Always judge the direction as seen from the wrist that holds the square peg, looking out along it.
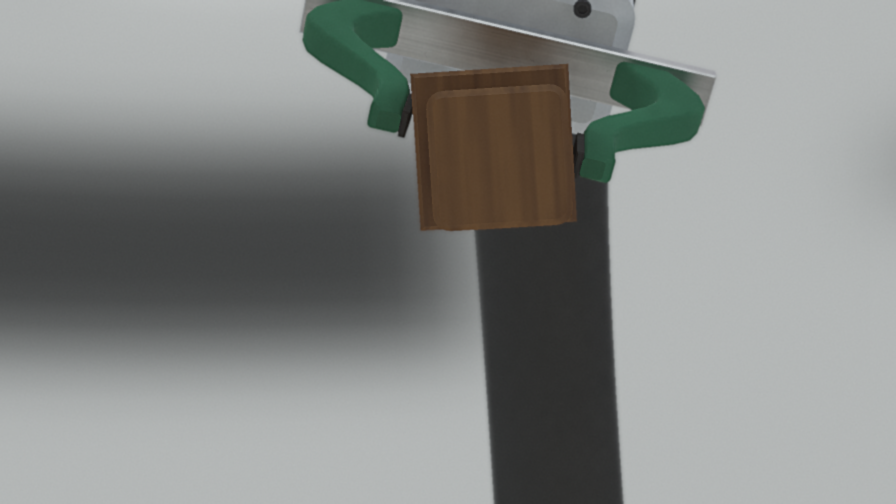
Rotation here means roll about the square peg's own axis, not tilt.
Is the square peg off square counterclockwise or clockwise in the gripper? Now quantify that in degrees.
Clockwise, 17°

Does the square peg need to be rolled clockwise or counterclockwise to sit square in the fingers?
Counterclockwise
